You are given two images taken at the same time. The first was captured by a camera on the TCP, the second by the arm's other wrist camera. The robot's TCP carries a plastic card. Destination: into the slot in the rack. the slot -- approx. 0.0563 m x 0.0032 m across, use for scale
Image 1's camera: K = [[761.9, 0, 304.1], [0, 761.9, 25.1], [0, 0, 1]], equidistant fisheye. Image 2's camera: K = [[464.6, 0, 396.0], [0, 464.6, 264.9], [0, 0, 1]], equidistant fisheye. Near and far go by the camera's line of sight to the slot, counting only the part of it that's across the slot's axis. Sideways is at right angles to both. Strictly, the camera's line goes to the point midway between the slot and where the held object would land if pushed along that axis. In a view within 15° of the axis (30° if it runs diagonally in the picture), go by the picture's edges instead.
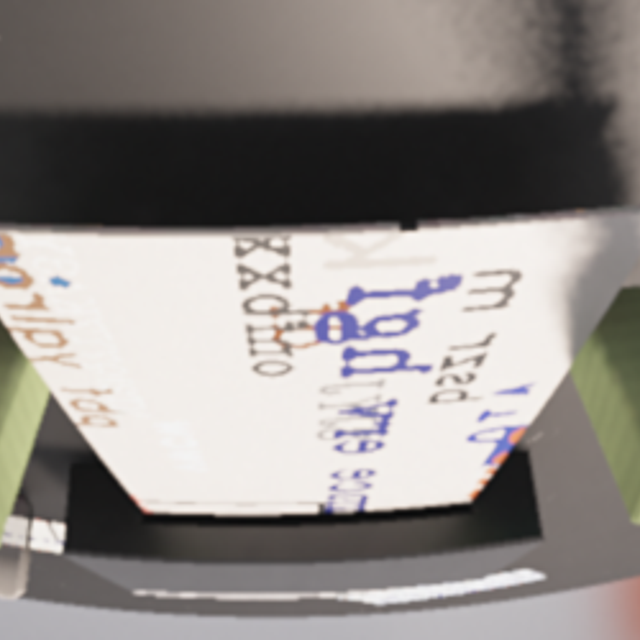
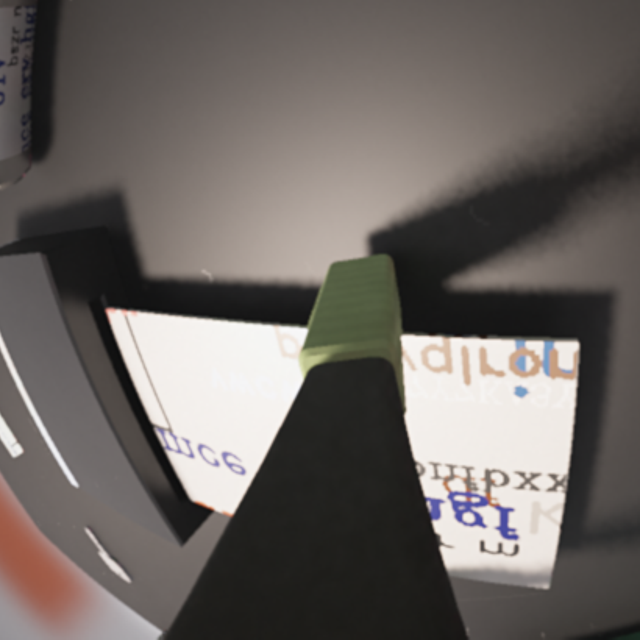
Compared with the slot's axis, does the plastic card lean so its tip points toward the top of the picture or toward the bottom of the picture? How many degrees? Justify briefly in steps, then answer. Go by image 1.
Tip at (308, 509)
50 mm back along its center line: (309, 410)
If it were straight, that would be at (300, 416)
The difference has a component of 6.6 px toward the top of the picture
At about 8.38 px/mm, that's 6.6 / 8.38 = 0.8 mm
Its rear end leans asin(0.8 / 50) = 1° that way, so its tip points toward the bottom of the picture
So: 1° down

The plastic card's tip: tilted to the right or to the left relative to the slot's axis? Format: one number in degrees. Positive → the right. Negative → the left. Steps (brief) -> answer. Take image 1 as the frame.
Tip at (308, 509)
50 mm back along its center line: (309, 410)
If it were straight, that would be at (300, 416)
The difference has a component of 8.2 px to the right
At about 9.27 px/mm, that's 8.2 / 9.27 = 0.9 mm
Its rear end leans asin(0.9 / 50) = 1° that way, so its tip points to the left
So: -1

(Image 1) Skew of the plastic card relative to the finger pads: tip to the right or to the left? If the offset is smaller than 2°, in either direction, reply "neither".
neither

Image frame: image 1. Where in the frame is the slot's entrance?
(306, 514)

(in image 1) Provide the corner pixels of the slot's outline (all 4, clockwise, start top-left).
(142, 503), (470, 493), (472, 510), (140, 520)

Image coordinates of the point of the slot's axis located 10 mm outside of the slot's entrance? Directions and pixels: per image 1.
(305, 501)

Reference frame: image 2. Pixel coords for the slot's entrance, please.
(141, 412)

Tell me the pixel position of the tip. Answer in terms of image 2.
(150, 416)

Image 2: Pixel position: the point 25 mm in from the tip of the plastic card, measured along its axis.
(230, 440)

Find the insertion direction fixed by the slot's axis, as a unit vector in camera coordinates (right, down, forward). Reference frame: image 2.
[-0.92, 0.01, 0.39]

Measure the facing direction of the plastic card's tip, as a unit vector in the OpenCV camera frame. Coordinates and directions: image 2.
[-0.93, 0.00, 0.37]

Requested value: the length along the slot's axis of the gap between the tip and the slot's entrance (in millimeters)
3.2

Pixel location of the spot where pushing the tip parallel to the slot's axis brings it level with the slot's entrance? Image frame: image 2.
(142, 413)

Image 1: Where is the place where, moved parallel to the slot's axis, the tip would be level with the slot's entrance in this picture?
(308, 513)

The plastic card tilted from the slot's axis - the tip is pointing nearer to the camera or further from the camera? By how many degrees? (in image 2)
1° nearer
